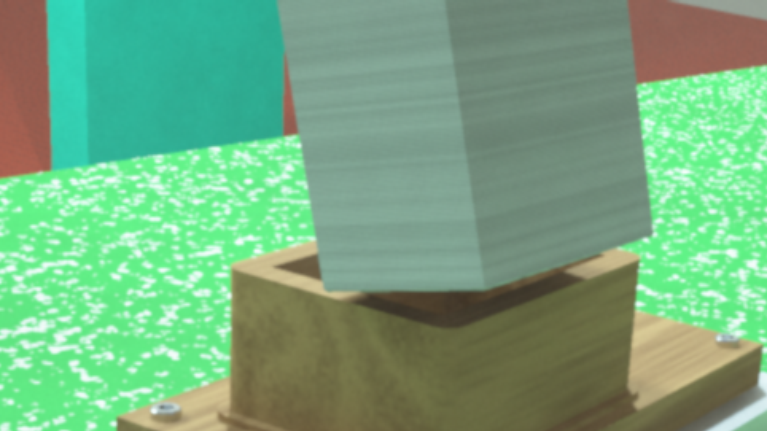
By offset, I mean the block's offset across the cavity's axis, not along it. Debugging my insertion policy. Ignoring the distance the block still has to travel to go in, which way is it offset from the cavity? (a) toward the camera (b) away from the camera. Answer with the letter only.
a
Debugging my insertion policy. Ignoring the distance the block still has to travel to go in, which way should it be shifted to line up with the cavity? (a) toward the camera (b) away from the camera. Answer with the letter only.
b
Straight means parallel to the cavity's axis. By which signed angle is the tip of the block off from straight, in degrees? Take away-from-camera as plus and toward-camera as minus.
-8.8°
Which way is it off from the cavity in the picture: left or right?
Right
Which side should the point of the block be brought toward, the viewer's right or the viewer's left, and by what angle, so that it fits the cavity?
The viewer's left, 11.4°
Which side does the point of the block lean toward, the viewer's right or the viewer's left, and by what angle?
The viewer's right, 11.4°
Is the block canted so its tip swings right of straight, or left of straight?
Right
